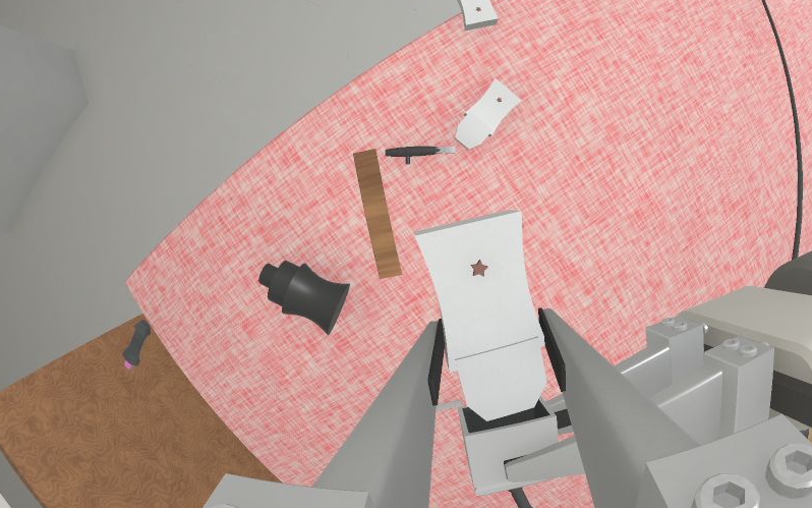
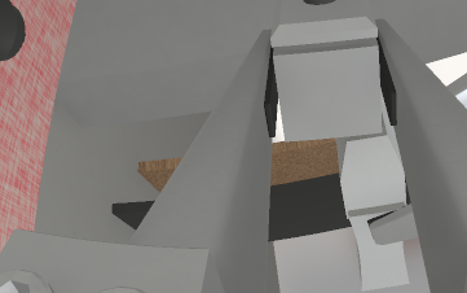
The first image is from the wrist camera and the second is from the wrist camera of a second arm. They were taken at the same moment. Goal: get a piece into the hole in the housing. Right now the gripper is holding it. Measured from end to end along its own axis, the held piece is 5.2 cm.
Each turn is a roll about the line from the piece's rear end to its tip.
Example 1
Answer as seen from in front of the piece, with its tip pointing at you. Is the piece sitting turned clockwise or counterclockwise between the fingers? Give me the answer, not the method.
clockwise

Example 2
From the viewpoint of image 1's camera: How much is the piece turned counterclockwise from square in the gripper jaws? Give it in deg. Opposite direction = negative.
10

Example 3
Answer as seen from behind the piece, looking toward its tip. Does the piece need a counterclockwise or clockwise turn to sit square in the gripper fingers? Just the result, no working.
clockwise
